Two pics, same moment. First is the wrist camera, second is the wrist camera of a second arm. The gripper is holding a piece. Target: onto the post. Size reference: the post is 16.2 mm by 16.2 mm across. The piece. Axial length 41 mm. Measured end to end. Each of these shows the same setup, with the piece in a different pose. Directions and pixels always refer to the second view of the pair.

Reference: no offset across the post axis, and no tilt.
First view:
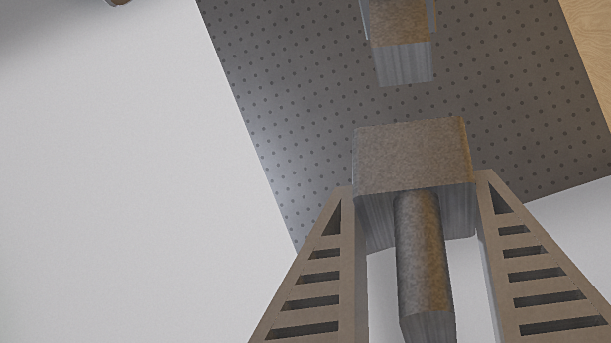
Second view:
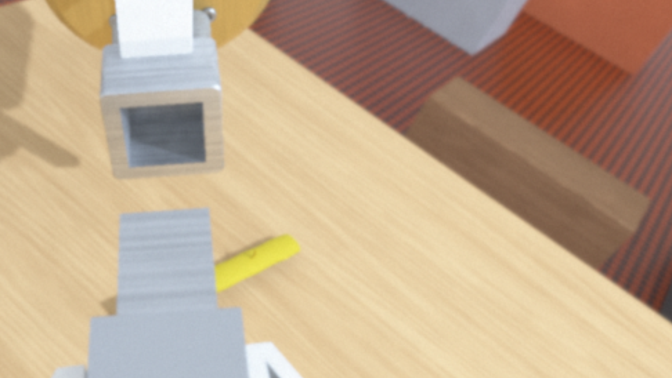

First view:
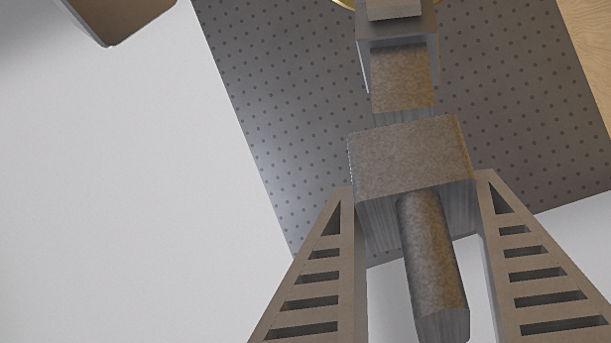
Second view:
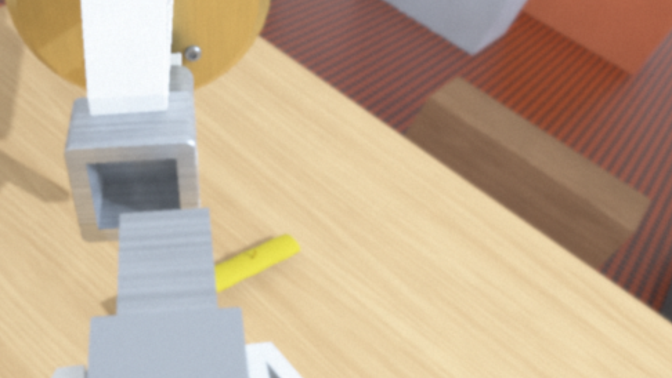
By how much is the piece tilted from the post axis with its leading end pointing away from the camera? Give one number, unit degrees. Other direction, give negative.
-6
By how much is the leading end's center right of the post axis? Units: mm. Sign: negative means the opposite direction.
-6
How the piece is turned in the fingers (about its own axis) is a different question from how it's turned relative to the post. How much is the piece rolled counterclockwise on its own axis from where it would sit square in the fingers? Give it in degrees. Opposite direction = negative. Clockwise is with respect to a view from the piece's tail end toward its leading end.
0
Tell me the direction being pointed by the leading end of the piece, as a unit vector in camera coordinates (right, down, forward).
[0.02, 0.64, -0.76]

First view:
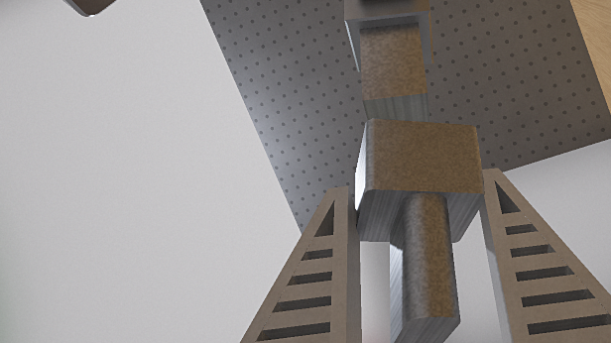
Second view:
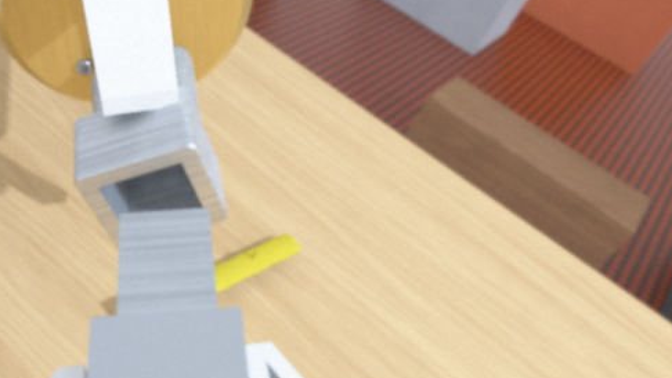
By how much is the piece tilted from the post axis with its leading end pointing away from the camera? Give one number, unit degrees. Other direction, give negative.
2
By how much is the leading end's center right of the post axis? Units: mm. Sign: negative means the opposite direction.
-2
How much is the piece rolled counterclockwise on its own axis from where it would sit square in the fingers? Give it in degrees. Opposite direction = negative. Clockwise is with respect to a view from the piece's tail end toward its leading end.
-15
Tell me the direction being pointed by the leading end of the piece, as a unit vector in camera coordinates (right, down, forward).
[0.10, 0.74, -0.67]
